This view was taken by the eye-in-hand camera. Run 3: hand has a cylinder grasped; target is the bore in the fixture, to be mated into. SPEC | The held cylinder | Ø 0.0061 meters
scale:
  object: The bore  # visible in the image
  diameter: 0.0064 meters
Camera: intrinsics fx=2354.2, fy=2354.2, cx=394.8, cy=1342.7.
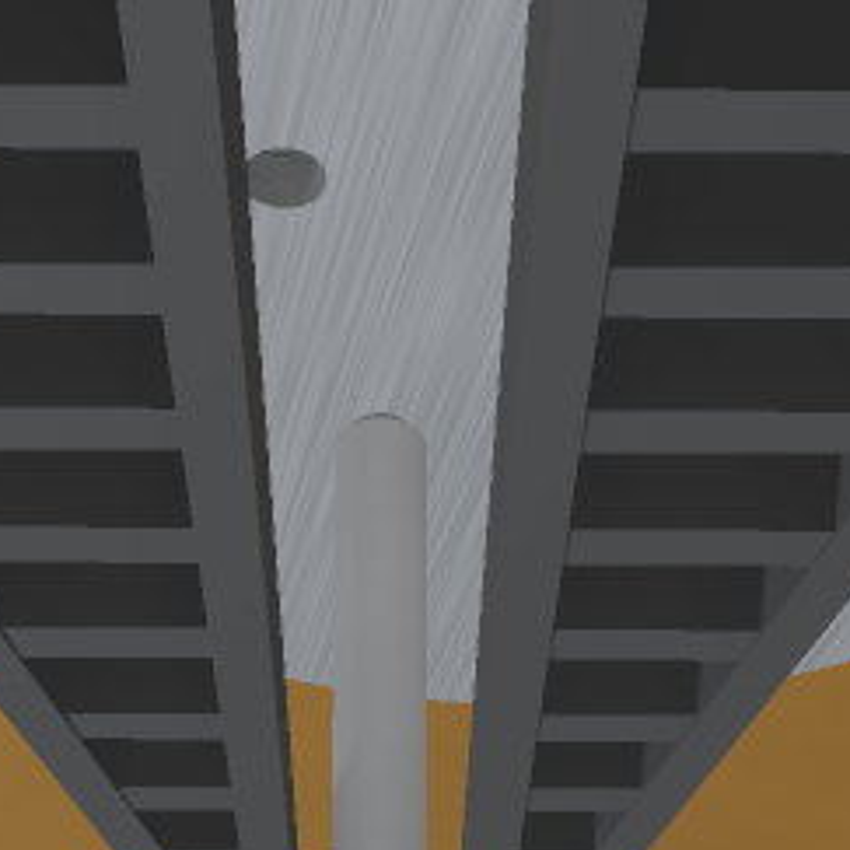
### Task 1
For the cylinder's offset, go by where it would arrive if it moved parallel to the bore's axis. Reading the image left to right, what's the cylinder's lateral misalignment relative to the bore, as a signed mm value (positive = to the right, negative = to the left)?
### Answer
+6.9 mm
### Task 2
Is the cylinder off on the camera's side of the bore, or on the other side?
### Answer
the camera's side
